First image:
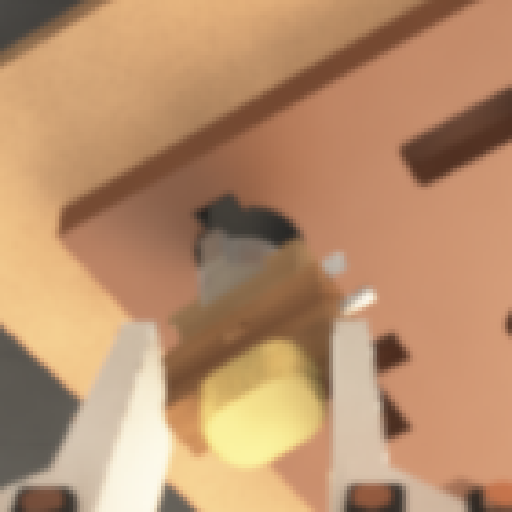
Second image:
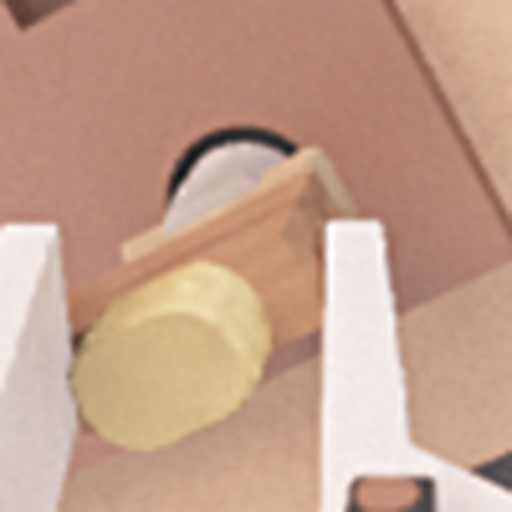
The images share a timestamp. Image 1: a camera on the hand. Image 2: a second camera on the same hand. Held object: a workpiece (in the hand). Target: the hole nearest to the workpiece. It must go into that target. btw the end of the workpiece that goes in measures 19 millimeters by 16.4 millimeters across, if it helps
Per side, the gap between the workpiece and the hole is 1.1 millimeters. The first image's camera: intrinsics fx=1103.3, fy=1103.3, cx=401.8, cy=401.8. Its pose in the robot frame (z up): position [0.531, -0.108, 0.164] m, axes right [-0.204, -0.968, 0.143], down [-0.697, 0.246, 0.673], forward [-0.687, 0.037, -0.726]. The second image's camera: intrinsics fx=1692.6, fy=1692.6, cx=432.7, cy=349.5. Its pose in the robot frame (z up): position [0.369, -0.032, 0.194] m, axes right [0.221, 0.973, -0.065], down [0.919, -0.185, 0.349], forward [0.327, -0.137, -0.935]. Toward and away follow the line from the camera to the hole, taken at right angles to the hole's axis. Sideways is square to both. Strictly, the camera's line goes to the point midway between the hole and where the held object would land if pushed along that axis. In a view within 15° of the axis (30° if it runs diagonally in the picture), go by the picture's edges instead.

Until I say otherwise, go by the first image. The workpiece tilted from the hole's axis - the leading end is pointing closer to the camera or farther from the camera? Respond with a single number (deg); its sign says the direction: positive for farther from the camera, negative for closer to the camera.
6.6
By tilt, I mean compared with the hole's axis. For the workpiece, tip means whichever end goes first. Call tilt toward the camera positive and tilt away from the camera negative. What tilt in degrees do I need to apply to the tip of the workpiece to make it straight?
+6.6°
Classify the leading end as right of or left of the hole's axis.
Left
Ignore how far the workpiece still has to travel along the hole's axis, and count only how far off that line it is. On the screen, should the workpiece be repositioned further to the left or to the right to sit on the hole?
It should be repositioned further to the right.
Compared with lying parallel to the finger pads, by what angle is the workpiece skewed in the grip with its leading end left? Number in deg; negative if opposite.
8.4
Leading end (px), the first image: [244, 275]
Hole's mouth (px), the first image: [250, 252]
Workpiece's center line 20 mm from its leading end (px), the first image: [252, 333]
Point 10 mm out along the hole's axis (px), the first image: [253, 285]
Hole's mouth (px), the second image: [246, 206]
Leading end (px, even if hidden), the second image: [251, 205]
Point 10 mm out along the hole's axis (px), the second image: [232, 228]
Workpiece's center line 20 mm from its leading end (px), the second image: [215, 274]
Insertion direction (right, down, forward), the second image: [0.07, -0.35, 0.94]
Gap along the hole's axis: 4.9 mm
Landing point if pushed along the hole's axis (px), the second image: [258, 195]
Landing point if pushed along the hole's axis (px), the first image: [243, 259]
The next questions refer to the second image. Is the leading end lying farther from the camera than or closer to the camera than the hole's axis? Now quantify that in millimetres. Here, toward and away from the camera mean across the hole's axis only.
2.0 mm closer
